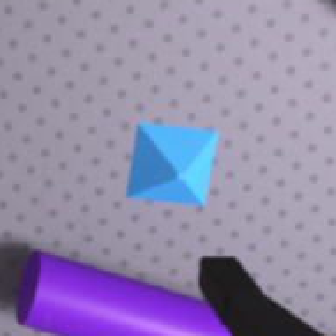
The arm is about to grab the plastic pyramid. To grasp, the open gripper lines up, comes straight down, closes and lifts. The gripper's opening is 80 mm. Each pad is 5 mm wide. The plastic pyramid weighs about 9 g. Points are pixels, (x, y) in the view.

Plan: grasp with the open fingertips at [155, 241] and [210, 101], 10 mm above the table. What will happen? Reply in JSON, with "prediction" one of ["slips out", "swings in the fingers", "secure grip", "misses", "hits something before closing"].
{"prediction": "slips out"}
